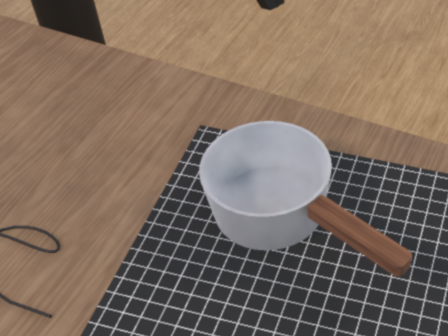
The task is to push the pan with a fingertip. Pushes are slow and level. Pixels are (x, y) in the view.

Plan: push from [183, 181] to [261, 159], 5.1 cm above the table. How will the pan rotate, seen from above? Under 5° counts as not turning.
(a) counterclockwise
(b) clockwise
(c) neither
b
